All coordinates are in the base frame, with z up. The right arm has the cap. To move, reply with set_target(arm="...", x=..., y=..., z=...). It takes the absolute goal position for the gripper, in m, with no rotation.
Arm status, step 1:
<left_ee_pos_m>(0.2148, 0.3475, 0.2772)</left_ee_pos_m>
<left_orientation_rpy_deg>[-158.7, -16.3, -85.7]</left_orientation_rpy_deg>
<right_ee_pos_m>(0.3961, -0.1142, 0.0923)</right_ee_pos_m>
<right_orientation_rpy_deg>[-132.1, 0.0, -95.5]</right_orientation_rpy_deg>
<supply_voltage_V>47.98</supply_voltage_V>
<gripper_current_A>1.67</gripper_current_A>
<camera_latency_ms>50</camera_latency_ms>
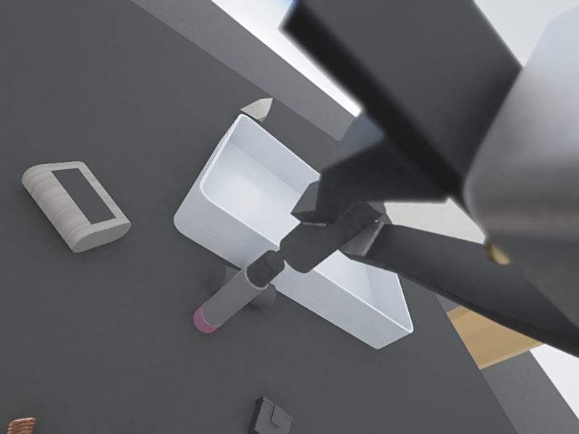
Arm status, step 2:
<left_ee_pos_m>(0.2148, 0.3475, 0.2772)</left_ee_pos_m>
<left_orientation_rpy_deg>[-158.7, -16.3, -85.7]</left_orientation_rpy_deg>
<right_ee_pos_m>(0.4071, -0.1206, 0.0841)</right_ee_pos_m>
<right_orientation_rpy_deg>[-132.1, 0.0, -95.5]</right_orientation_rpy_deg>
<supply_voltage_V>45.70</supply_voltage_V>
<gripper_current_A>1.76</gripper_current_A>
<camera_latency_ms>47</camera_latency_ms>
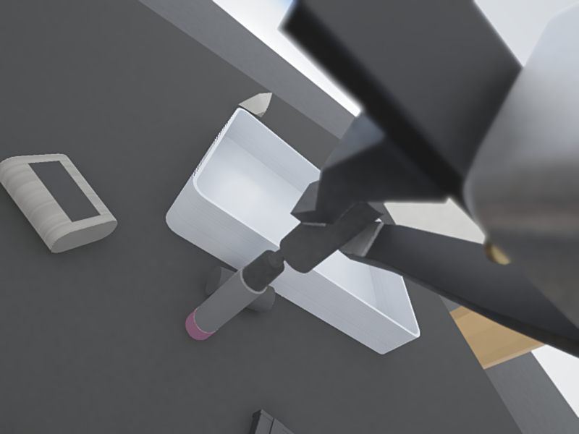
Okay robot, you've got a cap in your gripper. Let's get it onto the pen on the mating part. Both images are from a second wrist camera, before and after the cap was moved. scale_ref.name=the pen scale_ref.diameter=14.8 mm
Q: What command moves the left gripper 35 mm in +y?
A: set_target(arm="left", x=0.2148, y=0.3825, z=0.2772)

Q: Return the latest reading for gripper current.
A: 1.76 A
